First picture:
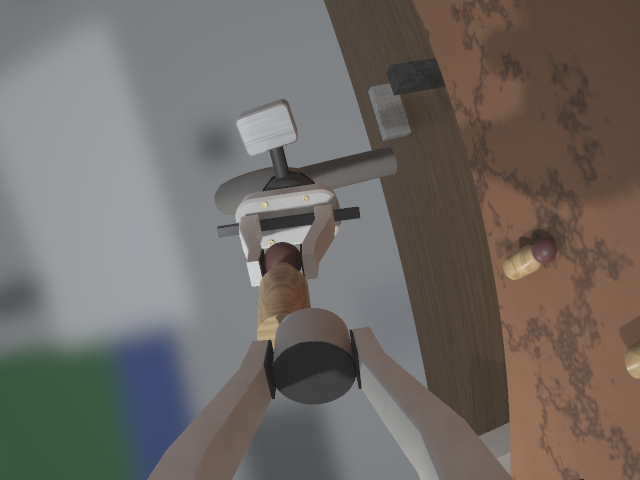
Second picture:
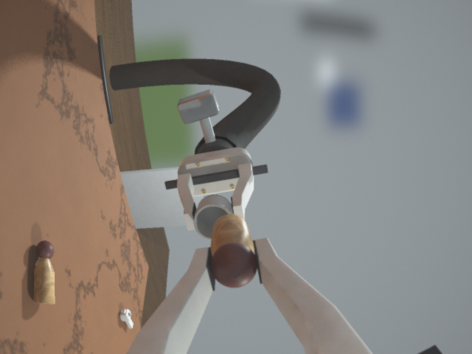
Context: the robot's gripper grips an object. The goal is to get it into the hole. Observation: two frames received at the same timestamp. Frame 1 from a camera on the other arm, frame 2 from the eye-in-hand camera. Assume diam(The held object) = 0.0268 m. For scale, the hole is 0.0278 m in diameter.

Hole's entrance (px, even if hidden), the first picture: [312, 338]
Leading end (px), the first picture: [285, 336]
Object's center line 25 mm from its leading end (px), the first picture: [284, 302]
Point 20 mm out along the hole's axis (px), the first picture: [311, 313]
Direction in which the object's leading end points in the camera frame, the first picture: [0.11, 0.48, -0.87]
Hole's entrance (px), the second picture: [213, 222]
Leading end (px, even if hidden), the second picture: [230, 230]
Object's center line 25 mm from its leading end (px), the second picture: [231, 241]
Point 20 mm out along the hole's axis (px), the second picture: [212, 233]
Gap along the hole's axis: 10 mm
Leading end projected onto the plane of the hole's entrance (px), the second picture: [230, 225]
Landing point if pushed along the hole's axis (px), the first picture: [285, 349]
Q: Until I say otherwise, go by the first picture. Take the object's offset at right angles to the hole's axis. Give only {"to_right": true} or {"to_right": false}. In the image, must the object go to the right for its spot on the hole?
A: {"to_right": true}
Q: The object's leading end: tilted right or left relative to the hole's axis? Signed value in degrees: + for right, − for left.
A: +4
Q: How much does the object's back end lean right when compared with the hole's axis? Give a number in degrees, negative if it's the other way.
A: -4
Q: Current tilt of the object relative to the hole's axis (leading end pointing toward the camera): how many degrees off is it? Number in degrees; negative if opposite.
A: -8
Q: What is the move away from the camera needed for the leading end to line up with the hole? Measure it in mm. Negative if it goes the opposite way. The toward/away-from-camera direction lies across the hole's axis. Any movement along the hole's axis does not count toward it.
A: -6
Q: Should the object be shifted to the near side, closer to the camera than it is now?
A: Yes
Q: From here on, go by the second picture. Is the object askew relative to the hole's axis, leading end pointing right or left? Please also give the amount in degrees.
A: 0°
